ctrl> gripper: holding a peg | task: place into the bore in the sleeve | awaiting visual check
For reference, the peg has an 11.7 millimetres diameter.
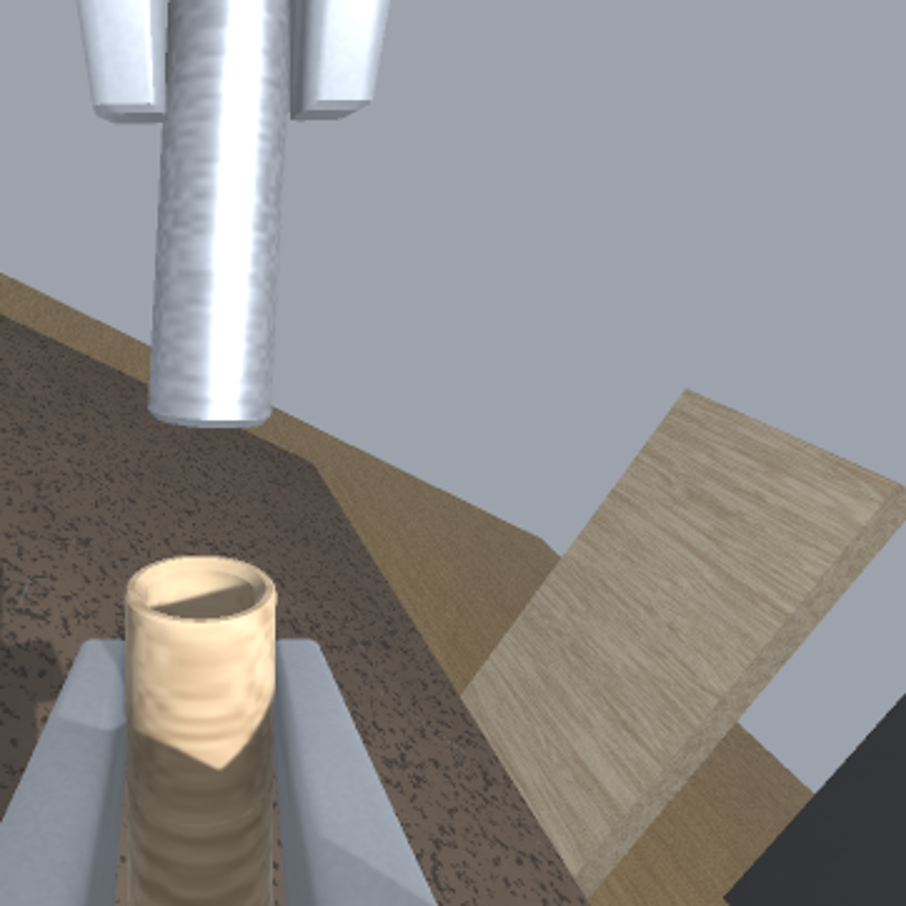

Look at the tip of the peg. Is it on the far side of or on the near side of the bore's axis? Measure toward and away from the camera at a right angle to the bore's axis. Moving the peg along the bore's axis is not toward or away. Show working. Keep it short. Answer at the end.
Tip at [208, 419], bore at [200, 585]
Gap along the axis ≈ 24.4 mm
Pushed straight in, it lands at [208, 660]
Its miss has a component of 74.5 px to the near side
Scale that way ≈ 4.62 px/mm
Offset = 74.5 / 4.62 = 16.1 mm
=> near side

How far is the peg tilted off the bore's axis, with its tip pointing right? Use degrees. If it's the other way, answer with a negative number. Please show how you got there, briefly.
Tip at [208, 419]
30 mm back along its center line: [225, 103]
If it were straight, that would be at [209, 95]
The difference has a component of 16.5 px right
At about 10.81 px/mm, that's 16.5 / 10.81 = 1.5 mm
Its back end leans asin(1.5 / 30) = 3° that way, so its tip points left
=> -3

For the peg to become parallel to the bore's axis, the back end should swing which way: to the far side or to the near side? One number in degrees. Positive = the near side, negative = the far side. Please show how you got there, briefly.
If it were straight, the peg would be seen about 77° from end-on
It's seen about 82° from end-on
Its back end leans 82 - 77 = 5° to the far side, so its tip points to the near side
=> 5

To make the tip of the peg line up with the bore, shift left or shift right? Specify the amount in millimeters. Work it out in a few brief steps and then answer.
Tip at [208, 419], bore at [200, 585]
Gap along the axis ≈ 24.4 mm
Pushed straight in, it lands at [208, 660]
Its miss has a component of 8.4 px right
Scale that way ≈ 9.02 px/mm
Offset = 8.4 / 9.02 = 0.9 mm
=> 0.9 mm left

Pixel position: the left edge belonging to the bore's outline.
[143, 585]

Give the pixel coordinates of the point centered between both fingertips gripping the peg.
[231, 117]

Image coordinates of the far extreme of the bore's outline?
[200, 561]

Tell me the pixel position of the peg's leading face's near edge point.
[209, 427]

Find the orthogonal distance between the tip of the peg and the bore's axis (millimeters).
16.2
